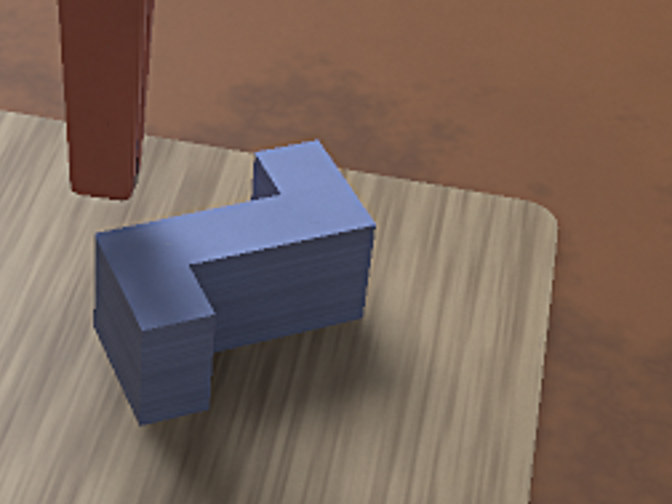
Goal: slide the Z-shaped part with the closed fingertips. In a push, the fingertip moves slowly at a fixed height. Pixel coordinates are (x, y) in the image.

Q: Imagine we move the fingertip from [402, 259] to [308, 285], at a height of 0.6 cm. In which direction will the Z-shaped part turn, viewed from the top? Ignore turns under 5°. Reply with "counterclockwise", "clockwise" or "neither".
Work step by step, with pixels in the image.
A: In the image, it goes mostly left.
The center of mass is at [232, 277]. Projected to the push's height, it's at [230, 307].
The push's line passes through the center of mass.
Pushing left, through the center of mass, slides it with almost no turn.
Answer: neither
